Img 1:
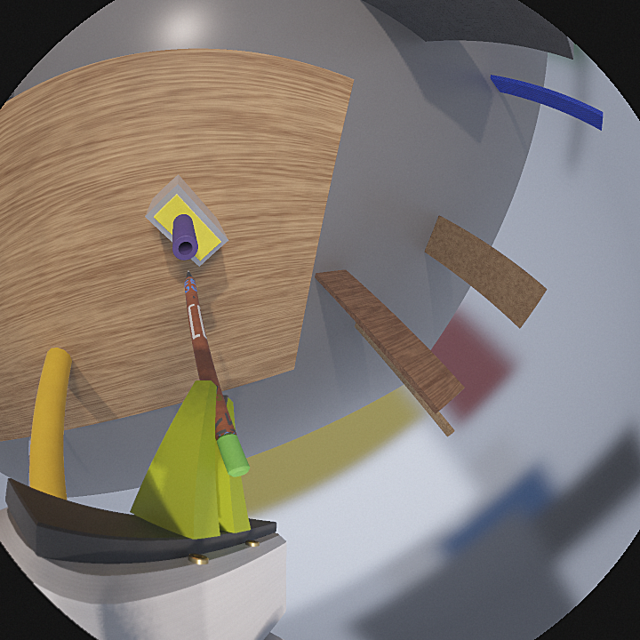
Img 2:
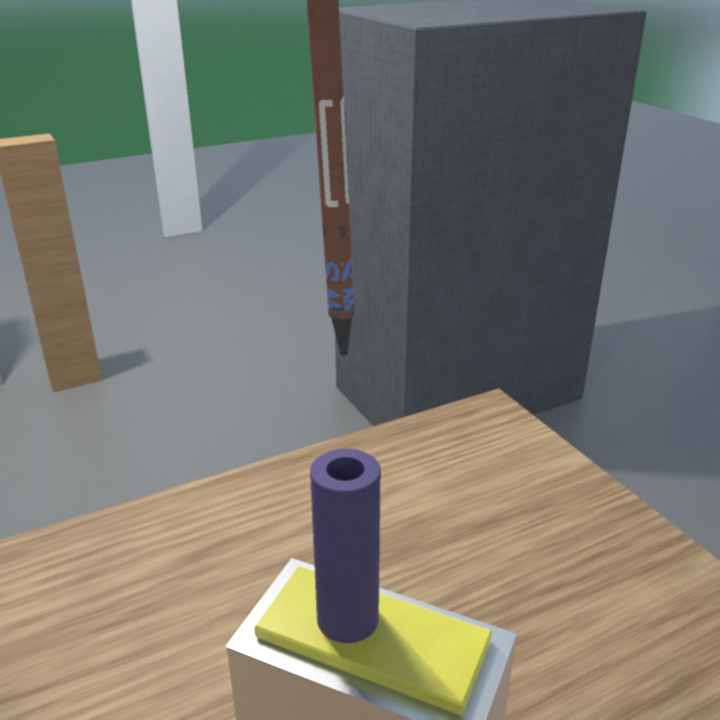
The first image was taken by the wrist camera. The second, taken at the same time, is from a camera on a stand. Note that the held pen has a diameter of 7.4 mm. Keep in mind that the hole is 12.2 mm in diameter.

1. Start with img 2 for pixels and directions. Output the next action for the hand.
Tilt the held pen's tail end 2° right and 2° toward the camera, pivoting on its leading end. Then guide it straight in.
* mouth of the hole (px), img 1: (185, 248)
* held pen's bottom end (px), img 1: (188, 270)
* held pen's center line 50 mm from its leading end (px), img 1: (194, 311)
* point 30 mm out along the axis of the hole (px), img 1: (187, 264)
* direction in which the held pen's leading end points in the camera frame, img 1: [-0.48, -0.61, 0.63]
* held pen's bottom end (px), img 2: (344, 366)
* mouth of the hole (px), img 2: (345, 468)
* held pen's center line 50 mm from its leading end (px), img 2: (334, 196)
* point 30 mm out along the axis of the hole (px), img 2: (344, 387)
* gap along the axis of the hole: 37.5 mm
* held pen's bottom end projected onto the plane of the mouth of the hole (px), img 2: (346, 470)
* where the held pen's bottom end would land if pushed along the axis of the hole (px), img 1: (185, 249)

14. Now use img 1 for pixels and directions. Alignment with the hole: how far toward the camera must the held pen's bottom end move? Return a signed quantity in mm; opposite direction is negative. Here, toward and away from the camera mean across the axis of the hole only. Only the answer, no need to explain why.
0.9

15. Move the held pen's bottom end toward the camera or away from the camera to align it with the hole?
toward
